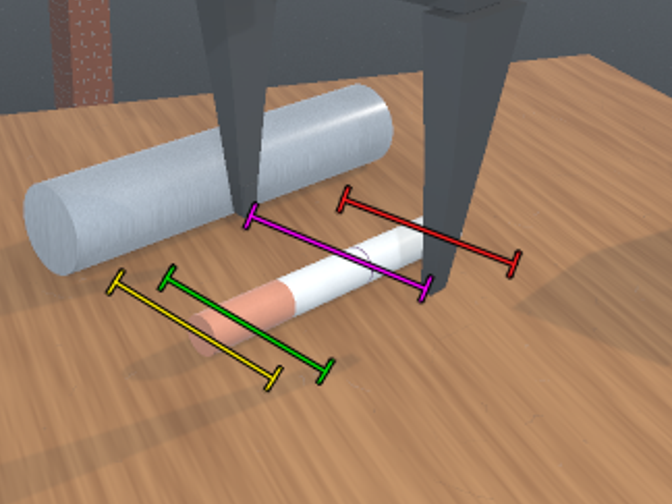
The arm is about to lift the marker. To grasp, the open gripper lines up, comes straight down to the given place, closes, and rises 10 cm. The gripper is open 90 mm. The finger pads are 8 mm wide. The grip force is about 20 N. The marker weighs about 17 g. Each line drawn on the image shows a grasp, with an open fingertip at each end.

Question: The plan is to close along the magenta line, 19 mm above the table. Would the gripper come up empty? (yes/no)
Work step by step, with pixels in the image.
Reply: Open fingertips: (250, 215) and (425, 288)
Way in: clear.
Between the pads: nothing. They close 3 mm short of it.
Answer: yes
